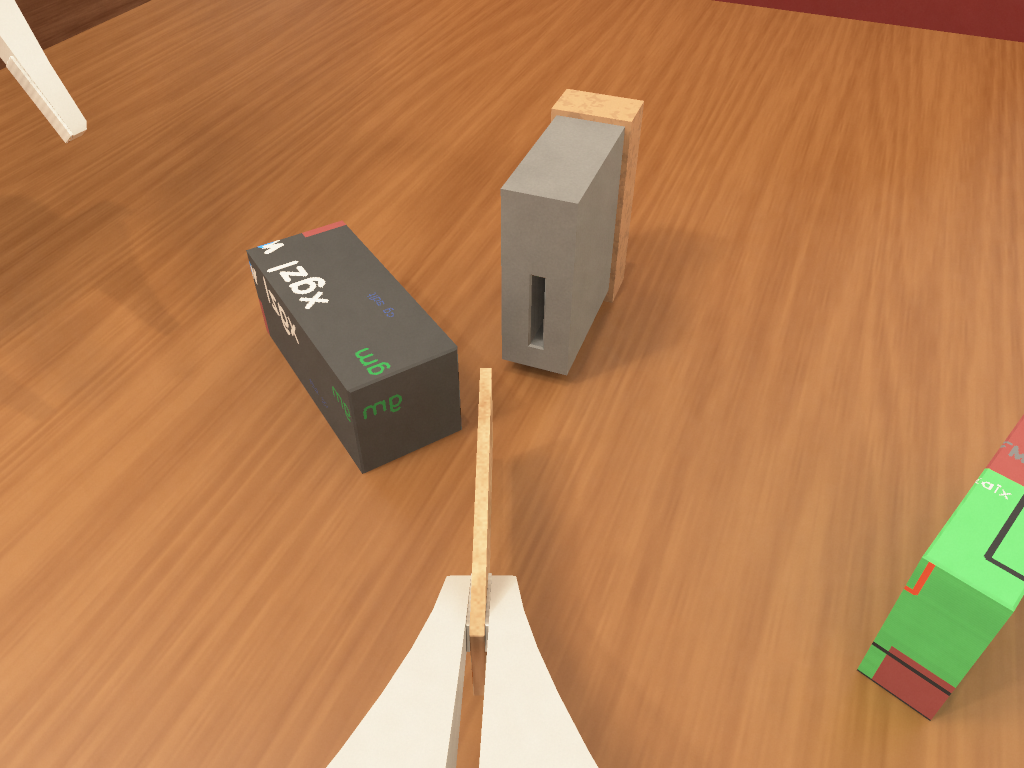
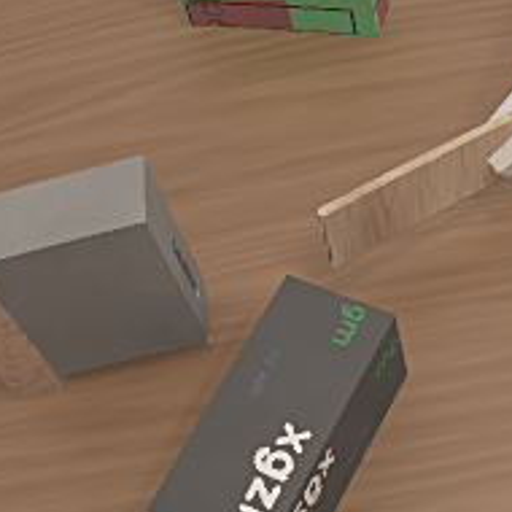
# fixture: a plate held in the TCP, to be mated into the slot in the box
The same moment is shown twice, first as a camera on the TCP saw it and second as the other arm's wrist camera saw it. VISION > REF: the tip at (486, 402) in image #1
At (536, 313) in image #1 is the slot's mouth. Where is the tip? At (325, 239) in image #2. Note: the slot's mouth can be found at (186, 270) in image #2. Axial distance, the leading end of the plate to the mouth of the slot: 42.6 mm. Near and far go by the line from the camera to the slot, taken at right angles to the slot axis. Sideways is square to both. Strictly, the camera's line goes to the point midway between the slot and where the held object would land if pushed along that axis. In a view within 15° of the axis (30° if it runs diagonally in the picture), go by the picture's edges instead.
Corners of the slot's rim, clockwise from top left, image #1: (531, 276), (544, 279), (542, 348), (529, 345)
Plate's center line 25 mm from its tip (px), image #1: (484, 470)
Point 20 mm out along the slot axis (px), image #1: (514, 351)
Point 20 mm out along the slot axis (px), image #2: (251, 255)
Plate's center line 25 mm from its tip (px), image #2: (398, 201)
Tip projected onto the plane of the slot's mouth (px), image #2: (187, 271)
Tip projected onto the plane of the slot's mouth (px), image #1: (536, 314)

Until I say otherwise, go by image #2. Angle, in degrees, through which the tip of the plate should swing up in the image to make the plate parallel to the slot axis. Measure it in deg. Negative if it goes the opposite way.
16

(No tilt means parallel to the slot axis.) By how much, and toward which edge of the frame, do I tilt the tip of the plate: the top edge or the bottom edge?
16° toward the top edge

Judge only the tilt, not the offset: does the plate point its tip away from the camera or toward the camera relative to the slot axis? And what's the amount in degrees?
Toward, 13°

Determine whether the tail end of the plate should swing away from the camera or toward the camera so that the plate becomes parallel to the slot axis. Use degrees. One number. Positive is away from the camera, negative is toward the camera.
-13
